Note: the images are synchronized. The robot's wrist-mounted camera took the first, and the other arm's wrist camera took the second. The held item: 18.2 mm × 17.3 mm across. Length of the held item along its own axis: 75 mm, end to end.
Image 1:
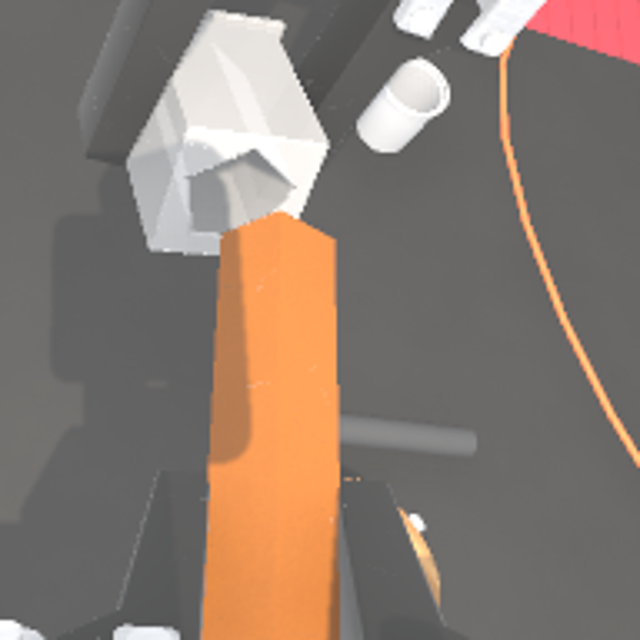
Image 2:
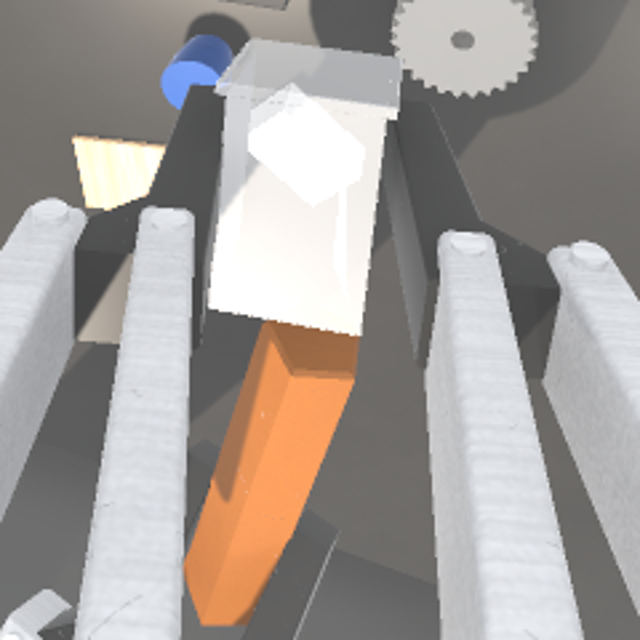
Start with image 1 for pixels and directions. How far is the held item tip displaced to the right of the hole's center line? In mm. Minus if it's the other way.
3

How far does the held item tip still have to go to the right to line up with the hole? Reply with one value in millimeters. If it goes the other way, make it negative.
-3

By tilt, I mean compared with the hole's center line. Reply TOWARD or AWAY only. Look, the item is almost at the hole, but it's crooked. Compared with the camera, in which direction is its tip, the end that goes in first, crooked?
TOWARD

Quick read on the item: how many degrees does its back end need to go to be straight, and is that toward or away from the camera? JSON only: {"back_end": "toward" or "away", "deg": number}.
{"back_end": "toward", "deg": 5}

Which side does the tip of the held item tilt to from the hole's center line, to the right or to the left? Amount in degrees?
Right, 17°

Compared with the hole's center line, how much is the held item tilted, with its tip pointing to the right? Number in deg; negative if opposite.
17

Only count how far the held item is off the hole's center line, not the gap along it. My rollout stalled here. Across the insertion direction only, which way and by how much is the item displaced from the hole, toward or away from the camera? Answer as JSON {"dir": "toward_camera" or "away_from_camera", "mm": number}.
{"dir": "away_from_camera", "mm": 3}

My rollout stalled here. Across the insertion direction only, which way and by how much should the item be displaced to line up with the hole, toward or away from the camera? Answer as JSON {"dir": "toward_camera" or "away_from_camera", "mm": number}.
{"dir": "toward_camera", "mm": 3}

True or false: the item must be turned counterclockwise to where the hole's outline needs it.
False
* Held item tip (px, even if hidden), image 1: (276, 244)
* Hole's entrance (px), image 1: (237, 199)
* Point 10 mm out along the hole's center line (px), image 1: (251, 237)
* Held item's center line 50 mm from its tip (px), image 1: (271, 523)
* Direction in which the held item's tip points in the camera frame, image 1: [0.05, -0.82, 0.58]
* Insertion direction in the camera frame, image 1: [-0.21, -0.69, 0.69]
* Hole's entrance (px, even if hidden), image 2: (294, 283)
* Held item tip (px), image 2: (316, 337)
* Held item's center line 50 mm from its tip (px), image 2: (251, 513)
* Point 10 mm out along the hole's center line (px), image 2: (288, 335)
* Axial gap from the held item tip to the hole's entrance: 10 mm
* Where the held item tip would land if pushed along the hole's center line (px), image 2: (322, 284)
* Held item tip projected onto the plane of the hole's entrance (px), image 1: (261, 207)
